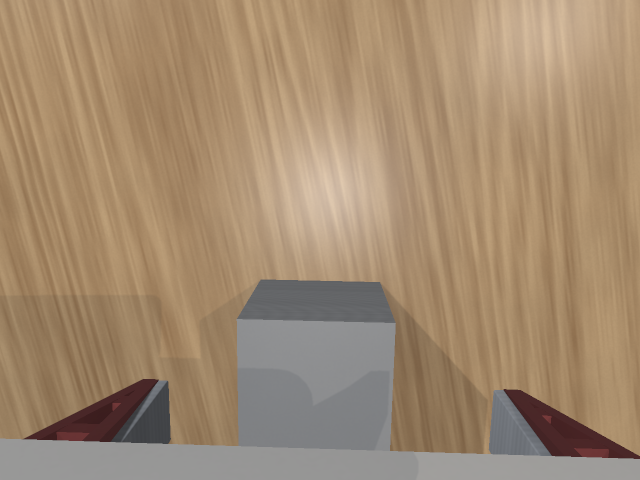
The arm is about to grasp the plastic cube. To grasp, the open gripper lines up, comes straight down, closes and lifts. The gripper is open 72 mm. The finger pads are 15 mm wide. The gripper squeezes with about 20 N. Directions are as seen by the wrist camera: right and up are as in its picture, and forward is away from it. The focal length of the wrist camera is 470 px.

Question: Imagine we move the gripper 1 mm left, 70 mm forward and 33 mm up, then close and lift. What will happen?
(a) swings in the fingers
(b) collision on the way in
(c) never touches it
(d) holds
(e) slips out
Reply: c
